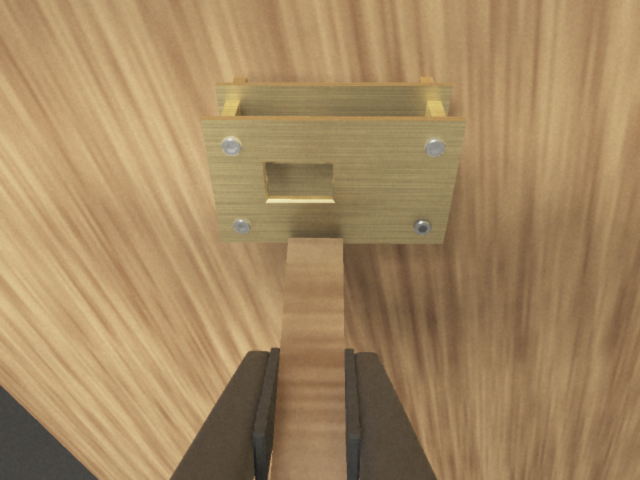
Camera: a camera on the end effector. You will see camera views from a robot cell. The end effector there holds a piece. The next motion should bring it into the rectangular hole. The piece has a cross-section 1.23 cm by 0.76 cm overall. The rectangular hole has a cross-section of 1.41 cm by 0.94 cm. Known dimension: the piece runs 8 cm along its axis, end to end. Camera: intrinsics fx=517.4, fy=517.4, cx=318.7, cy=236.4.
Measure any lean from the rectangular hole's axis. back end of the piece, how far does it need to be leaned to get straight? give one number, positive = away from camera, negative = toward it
-9.7°

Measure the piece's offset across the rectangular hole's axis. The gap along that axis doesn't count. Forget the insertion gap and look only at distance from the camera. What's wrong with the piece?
Too far from the camera.

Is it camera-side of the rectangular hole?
No.

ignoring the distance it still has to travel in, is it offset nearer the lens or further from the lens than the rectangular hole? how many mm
further from the lens, 17.0 mm

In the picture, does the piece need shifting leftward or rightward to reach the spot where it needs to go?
It needs shifting leftward.
